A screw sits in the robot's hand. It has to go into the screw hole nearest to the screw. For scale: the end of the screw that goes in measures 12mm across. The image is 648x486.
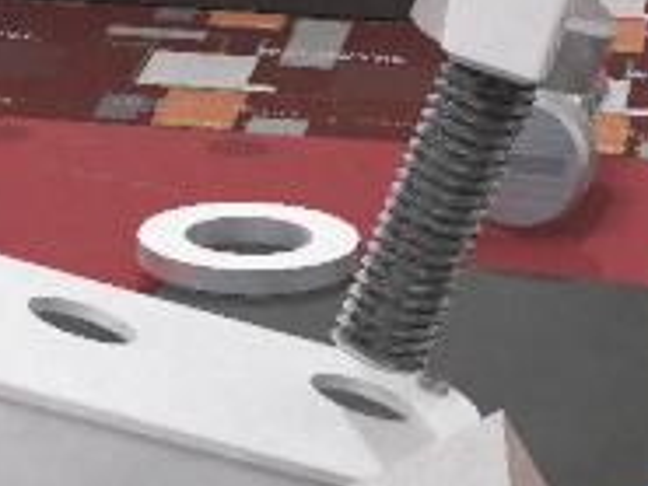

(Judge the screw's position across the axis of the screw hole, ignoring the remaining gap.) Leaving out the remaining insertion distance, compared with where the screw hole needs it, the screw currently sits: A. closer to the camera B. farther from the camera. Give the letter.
B
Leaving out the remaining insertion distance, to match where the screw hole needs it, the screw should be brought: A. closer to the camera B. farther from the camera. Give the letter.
A
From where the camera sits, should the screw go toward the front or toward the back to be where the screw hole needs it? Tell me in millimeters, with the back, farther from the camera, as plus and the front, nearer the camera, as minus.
-4 mm
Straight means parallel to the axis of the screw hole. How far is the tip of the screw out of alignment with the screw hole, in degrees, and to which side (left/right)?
4 degrees, left
